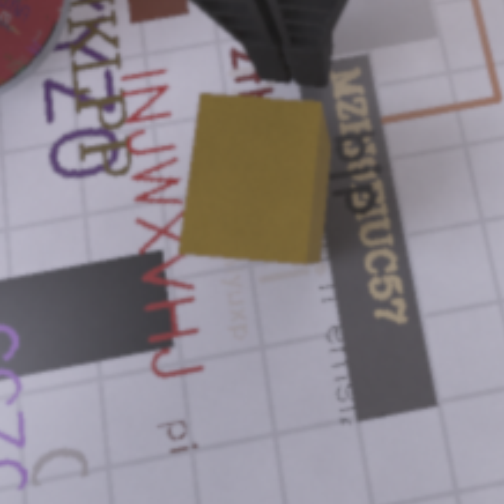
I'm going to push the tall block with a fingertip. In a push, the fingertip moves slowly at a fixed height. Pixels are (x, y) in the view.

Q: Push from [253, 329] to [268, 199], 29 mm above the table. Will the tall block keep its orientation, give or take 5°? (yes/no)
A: yes
